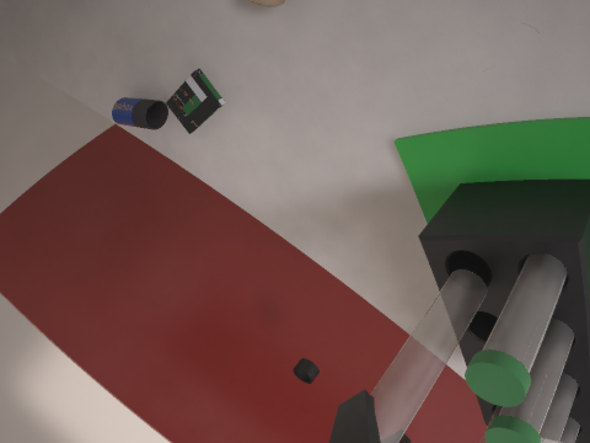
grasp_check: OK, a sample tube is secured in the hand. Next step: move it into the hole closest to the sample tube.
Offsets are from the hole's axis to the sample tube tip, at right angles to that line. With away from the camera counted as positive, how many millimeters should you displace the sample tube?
-3.7 mm
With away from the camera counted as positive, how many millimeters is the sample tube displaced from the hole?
3.7 mm
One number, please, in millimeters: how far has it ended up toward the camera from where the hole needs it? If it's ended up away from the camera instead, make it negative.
-3.7 mm
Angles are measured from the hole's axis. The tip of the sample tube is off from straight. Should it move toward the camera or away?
away
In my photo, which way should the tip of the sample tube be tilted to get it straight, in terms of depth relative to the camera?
Away from the camera
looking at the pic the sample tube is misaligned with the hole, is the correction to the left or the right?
to the left
